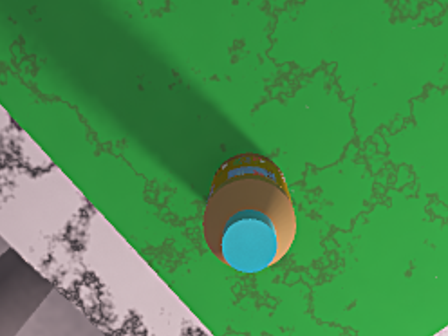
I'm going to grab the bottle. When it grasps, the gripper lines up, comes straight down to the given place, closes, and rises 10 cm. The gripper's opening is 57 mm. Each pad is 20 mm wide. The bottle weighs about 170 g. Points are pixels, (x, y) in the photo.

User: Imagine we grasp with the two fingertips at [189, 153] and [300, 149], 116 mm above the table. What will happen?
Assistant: The fingers miss it, and close on air.
